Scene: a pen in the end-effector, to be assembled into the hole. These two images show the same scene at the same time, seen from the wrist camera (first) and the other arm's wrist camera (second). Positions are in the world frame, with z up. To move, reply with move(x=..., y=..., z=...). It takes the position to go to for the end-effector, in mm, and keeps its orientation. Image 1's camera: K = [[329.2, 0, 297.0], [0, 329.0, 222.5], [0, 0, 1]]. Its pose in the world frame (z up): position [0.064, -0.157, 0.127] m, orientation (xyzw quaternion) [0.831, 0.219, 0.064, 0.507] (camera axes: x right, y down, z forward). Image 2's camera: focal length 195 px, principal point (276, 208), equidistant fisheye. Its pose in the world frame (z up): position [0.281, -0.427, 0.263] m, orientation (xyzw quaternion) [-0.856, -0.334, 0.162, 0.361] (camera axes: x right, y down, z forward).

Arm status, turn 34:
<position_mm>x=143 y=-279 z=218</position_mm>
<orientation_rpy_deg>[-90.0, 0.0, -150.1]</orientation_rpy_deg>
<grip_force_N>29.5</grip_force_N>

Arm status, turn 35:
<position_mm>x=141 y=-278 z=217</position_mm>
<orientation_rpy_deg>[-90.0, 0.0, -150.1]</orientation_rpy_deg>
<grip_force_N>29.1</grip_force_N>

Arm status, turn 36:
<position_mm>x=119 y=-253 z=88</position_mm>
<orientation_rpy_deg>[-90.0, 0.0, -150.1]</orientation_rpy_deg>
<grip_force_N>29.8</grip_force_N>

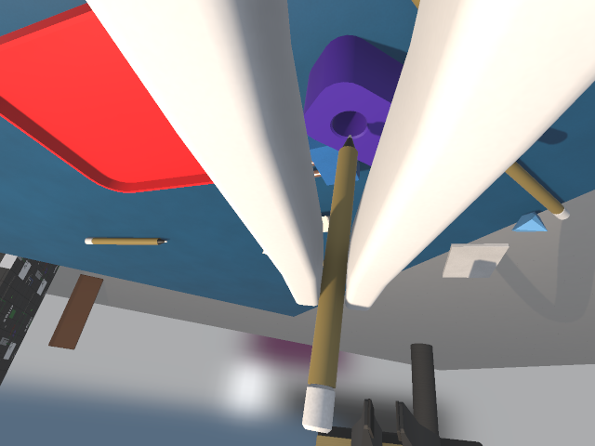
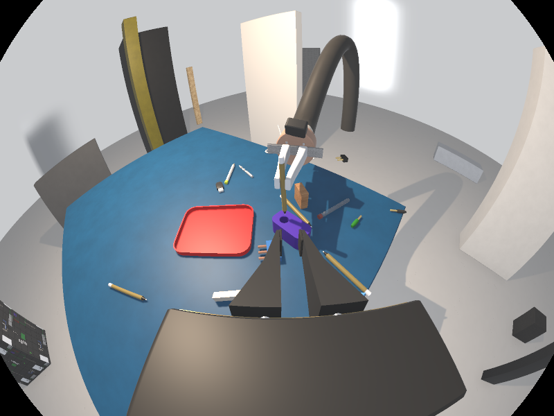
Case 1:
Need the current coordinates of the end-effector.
x=119 y=-253 z=88
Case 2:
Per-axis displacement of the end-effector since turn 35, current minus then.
x=-22 y=25 z=-129
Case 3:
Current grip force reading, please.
29.8 N
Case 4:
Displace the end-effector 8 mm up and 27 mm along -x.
move(x=92, y=-253, z=96)
